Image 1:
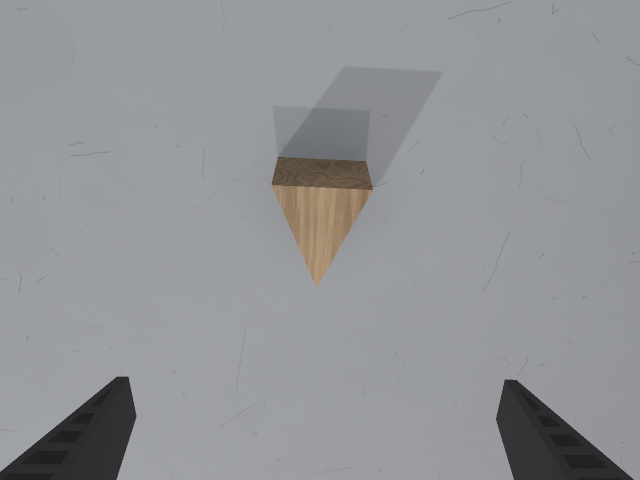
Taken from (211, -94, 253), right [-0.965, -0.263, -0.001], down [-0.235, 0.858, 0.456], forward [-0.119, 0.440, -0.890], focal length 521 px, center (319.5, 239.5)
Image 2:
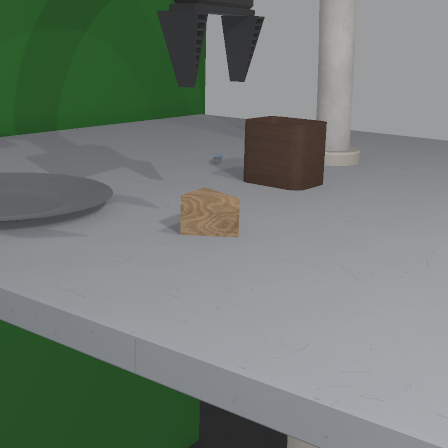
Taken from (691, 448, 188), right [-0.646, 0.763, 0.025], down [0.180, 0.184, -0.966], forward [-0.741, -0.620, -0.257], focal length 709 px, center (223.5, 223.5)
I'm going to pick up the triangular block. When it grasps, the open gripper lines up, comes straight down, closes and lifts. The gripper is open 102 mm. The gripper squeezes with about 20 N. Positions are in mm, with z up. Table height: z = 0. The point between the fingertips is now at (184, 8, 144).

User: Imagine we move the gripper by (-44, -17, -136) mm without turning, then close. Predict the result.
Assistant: A finger hits the triangular block on the way in.

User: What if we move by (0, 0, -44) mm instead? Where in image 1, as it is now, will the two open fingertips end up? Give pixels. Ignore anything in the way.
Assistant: (172, 306) and (462, 309)

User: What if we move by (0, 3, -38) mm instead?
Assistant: (167, 323) and (463, 325)

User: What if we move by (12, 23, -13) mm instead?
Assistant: (99, 413) and (421, 415)

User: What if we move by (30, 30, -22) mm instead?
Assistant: (52, 397) and (358, 400)
